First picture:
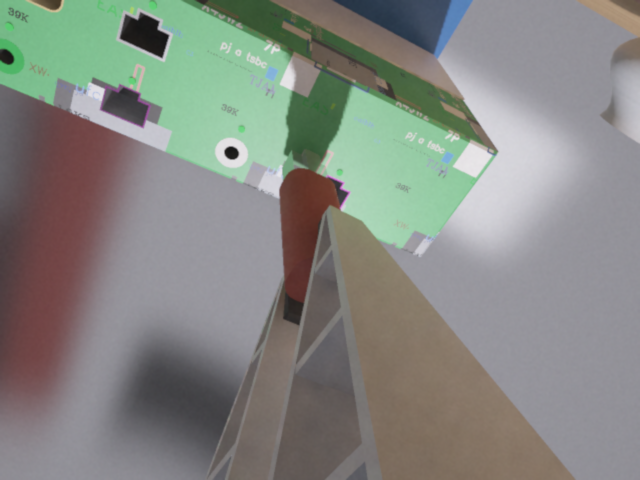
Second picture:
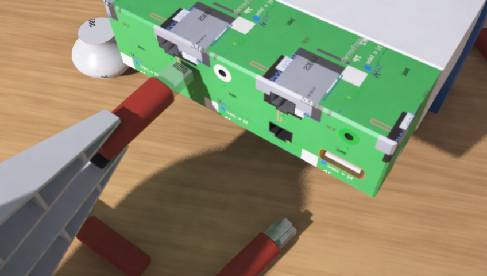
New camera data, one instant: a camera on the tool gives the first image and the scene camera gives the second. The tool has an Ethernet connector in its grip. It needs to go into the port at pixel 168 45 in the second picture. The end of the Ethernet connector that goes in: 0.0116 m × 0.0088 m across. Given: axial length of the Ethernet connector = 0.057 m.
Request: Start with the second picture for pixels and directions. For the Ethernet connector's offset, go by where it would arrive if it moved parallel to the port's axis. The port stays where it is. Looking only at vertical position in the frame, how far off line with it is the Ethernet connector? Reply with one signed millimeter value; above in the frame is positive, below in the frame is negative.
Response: -13.4 mm

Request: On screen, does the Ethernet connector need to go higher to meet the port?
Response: Yes

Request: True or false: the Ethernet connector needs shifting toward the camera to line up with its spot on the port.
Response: False

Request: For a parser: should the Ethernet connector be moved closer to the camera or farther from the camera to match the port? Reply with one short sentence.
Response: It should be moved farther from the camera.

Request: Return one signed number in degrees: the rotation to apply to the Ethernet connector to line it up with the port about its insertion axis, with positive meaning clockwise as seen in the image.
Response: -3

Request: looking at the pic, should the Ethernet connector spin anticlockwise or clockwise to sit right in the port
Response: anticlockwise

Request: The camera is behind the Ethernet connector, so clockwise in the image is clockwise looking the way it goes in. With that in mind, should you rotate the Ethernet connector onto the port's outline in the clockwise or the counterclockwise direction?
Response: Rotate it in the counterclockwise direction.

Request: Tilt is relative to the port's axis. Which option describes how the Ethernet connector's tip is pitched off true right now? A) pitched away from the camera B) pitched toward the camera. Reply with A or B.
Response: B
